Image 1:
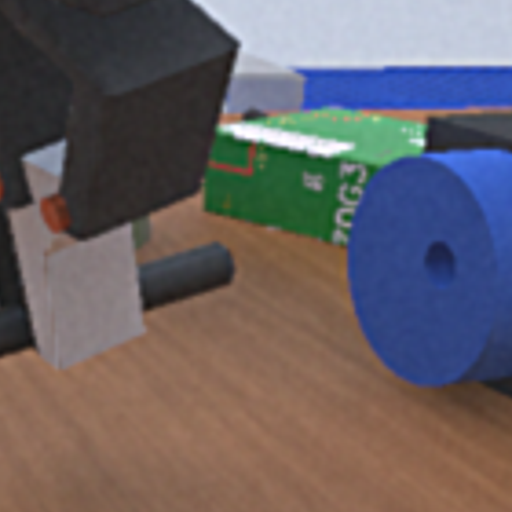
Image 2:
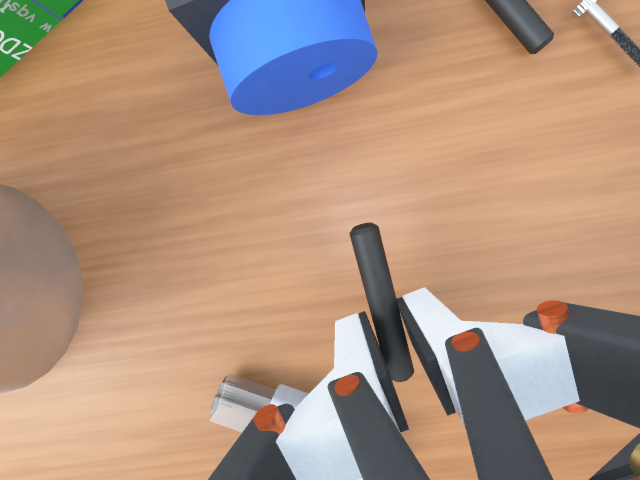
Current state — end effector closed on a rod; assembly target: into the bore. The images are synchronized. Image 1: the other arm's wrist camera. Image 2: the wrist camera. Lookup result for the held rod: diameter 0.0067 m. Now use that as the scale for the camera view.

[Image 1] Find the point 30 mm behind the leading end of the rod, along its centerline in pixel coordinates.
[36, 321]
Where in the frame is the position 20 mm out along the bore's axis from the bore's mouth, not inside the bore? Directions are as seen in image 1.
[330, 275]
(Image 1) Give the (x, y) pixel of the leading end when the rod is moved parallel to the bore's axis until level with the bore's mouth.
[430, 242]
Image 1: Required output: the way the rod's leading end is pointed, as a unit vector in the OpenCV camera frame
[0.92, -0.28, 0.26]
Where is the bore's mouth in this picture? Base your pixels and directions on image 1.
[440, 264]
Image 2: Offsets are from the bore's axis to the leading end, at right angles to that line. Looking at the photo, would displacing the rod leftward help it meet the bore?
No
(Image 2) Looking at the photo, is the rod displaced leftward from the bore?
Yes
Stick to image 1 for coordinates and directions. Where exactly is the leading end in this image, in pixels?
[227, 261]
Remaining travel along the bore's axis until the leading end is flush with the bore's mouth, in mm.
36.3 mm
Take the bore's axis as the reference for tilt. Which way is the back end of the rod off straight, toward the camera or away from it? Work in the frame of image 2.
Away from the camera, by 13°.
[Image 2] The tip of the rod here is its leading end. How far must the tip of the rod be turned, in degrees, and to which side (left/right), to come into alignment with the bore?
4 degrees, left
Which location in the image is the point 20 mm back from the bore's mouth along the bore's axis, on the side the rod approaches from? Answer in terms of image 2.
[351, 154]
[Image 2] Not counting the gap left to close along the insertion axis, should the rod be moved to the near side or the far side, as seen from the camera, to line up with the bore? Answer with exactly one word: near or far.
far
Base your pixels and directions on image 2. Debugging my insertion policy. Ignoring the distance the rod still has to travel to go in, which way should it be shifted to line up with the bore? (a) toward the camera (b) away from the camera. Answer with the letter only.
b
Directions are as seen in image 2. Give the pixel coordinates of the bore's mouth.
[323, 71]
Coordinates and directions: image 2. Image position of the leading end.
[362, 226]
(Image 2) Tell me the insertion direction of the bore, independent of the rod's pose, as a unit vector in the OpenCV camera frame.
[-0.32, -0.95, -0.01]
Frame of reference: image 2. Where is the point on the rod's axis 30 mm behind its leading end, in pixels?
[393, 343]
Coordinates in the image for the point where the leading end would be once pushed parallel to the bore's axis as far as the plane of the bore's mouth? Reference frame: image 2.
[311, 71]
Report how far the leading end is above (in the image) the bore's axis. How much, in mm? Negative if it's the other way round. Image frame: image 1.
3.4
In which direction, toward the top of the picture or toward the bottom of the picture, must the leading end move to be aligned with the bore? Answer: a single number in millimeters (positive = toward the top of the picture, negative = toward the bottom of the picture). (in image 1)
-3.4
